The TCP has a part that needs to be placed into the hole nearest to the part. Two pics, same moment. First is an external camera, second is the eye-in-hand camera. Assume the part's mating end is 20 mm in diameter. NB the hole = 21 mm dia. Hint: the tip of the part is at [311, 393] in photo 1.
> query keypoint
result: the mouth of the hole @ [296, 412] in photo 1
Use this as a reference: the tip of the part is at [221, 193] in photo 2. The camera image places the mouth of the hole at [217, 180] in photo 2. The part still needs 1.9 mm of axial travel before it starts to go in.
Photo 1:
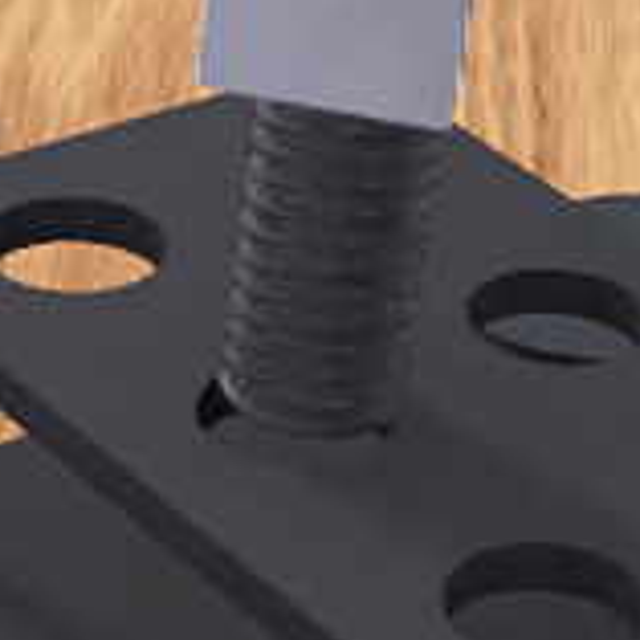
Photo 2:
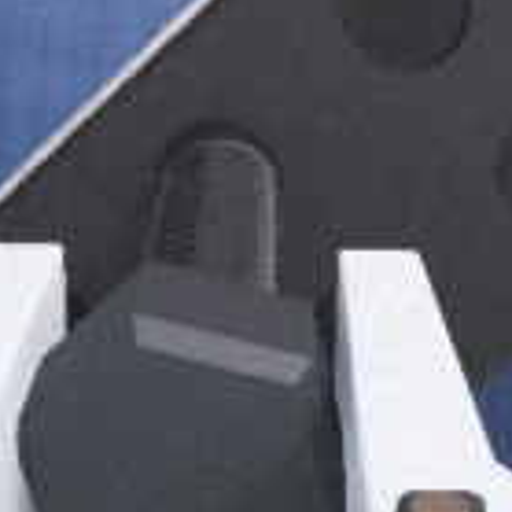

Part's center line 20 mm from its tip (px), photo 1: [334, 228]
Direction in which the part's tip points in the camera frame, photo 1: [-0.20, 0.86, 0.48]
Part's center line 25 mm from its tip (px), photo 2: [211, 265]
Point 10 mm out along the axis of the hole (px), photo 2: [210, 202]
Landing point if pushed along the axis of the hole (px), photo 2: [222, 189]
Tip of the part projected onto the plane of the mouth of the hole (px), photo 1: [310, 409]

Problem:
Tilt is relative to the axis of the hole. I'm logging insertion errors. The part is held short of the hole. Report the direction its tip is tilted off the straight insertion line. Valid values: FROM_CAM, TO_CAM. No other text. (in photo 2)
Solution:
TO_CAM

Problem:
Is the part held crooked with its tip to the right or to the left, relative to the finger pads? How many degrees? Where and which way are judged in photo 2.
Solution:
0.0°

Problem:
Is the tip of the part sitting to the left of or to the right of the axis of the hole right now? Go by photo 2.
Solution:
Right

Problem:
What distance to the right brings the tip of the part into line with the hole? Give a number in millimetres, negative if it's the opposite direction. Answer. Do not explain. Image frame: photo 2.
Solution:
-1.3

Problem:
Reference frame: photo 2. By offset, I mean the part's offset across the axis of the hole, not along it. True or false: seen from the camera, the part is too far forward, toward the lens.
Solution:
False

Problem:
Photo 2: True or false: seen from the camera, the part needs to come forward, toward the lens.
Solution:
True

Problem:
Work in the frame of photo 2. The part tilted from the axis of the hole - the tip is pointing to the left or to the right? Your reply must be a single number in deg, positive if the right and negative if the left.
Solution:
-4.0

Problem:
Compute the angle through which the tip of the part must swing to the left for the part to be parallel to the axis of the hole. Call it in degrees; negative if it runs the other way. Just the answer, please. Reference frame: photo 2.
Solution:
-4.0
